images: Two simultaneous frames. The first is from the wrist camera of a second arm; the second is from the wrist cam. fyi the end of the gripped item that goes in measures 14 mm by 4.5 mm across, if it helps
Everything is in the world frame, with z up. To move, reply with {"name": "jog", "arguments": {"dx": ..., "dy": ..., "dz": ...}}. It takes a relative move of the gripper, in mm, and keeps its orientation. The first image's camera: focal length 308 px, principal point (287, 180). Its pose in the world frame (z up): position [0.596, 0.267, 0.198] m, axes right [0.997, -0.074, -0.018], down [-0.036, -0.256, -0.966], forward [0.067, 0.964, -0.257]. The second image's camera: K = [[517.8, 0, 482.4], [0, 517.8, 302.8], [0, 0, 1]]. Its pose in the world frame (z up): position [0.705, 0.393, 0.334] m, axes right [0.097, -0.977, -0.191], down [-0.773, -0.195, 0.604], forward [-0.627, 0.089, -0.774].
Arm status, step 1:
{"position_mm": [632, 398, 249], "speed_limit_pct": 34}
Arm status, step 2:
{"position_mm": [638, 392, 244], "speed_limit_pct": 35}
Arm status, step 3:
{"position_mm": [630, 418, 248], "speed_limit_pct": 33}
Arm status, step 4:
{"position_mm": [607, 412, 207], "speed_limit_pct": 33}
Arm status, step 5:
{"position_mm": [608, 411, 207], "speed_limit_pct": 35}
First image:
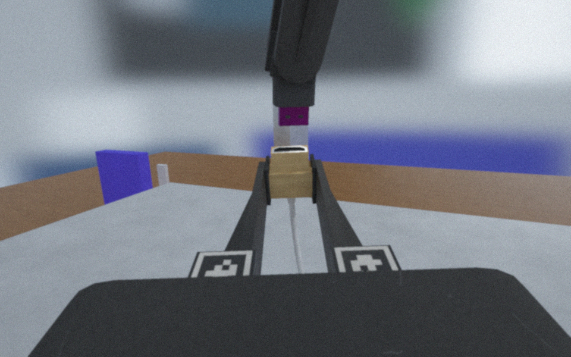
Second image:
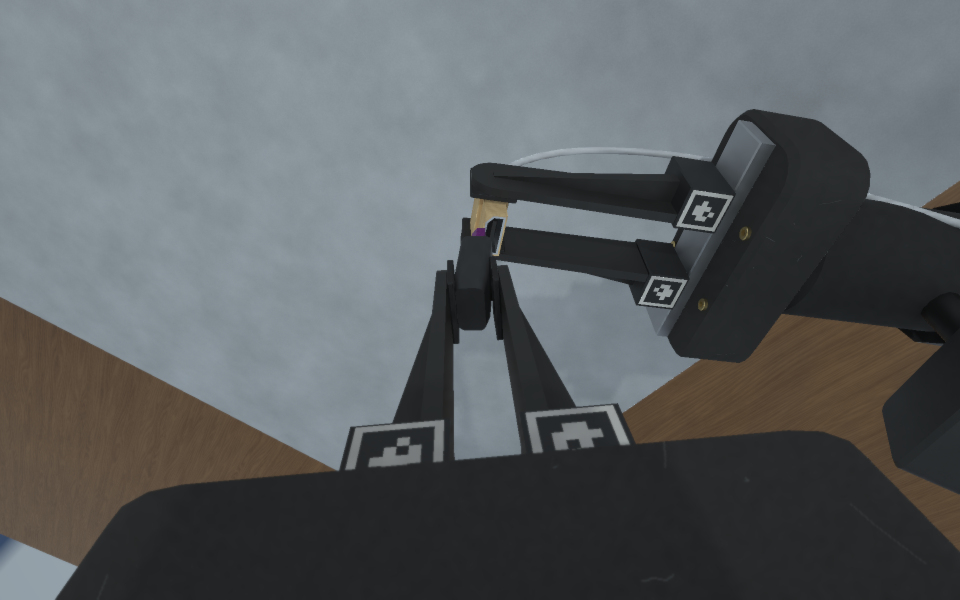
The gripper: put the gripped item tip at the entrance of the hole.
{"name": "jog", "arguments": {"dx": -2, "dy": -3, "dz": -11}}

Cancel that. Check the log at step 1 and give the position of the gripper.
[632, 398, 249]
